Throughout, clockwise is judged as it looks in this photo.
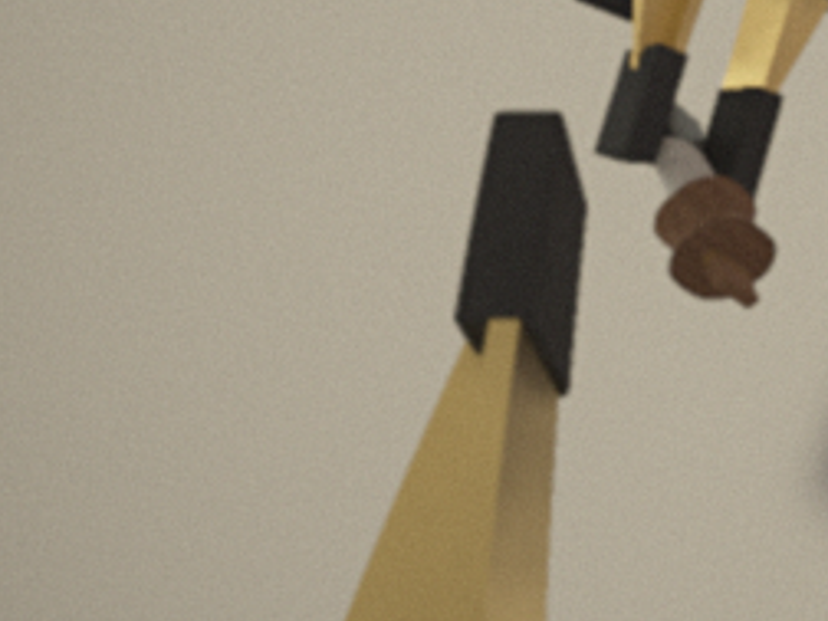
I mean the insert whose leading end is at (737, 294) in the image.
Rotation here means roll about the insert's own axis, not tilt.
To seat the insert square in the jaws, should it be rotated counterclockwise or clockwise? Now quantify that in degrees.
Counterclockwise, 19°
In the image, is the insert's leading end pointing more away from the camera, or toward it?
Toward
